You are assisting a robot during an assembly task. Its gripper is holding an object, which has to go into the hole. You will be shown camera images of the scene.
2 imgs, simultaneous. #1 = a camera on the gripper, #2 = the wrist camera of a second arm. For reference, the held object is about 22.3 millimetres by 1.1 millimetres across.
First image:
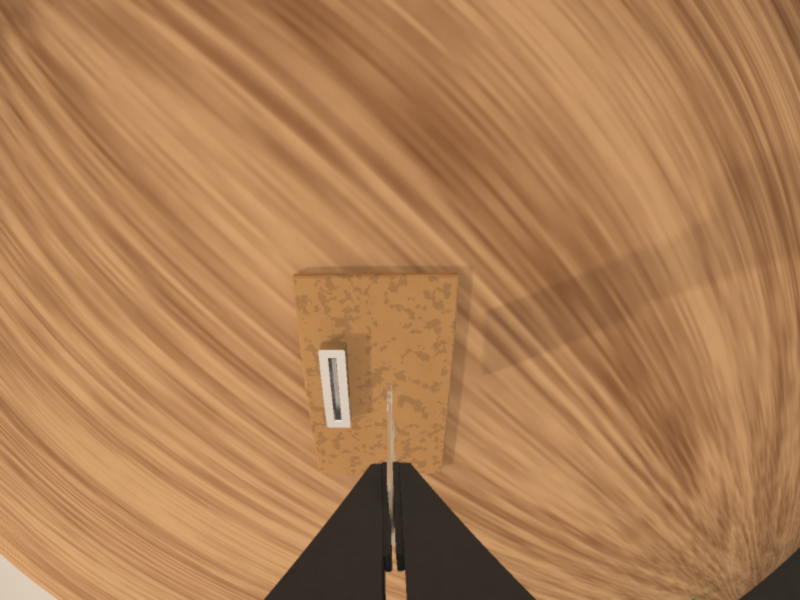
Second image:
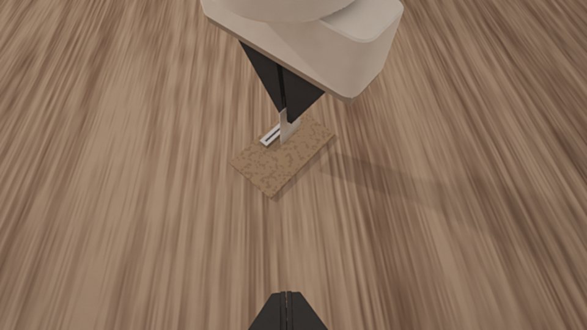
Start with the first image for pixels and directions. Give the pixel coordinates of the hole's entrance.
[335, 391]

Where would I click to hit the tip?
[391, 416]

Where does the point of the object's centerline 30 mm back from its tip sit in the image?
[391, 500]

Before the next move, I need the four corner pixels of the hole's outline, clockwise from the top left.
[329, 358], [335, 359], [341, 420], [335, 420]

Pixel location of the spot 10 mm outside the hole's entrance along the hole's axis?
[331, 412]

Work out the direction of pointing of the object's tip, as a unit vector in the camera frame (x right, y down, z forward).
[-0.02, -0.34, 0.94]

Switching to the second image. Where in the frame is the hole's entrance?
[275, 132]

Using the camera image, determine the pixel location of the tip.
[290, 135]

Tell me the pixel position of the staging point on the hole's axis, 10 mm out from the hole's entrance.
[274, 124]

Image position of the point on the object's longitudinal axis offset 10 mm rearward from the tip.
[290, 127]

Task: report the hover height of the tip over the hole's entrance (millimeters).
11.6 mm

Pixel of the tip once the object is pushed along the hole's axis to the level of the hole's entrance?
[290, 143]

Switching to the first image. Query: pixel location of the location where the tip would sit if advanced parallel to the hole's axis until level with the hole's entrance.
[390, 391]

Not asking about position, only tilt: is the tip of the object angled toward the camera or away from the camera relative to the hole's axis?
Away

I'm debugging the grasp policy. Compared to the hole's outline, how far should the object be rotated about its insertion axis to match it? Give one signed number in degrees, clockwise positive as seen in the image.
2°

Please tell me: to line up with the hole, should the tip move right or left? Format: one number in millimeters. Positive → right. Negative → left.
-16.7

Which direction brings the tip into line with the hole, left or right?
Left

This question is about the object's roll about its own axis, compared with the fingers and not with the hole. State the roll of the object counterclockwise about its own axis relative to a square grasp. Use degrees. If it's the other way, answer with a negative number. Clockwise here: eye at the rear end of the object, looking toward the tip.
0
